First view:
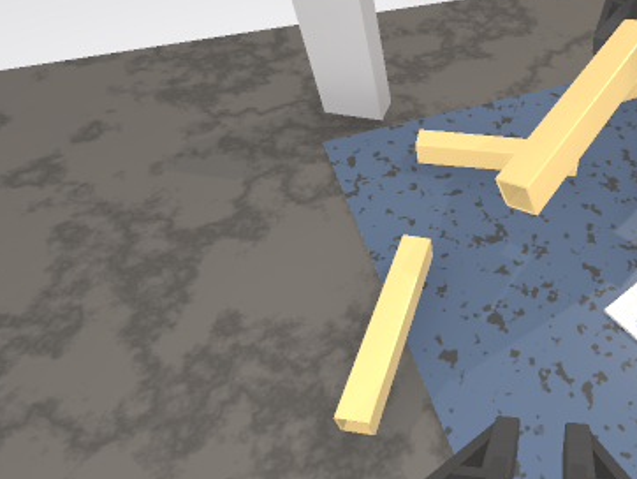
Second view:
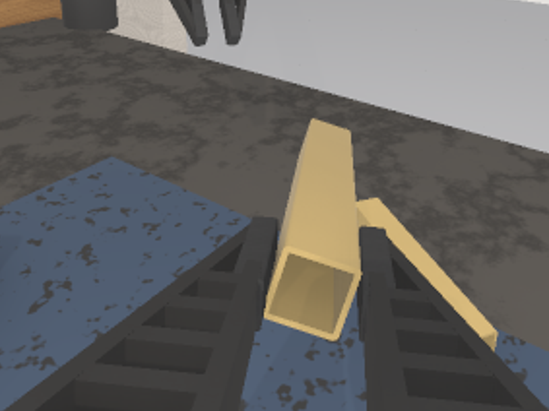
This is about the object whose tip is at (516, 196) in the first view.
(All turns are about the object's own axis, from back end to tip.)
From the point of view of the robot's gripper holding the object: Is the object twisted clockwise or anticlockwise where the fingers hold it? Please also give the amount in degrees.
14 degrees clockwise

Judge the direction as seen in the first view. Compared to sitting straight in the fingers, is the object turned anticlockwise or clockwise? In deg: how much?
14 degrees anticlockwise

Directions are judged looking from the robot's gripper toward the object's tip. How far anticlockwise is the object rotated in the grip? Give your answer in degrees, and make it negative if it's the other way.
-14
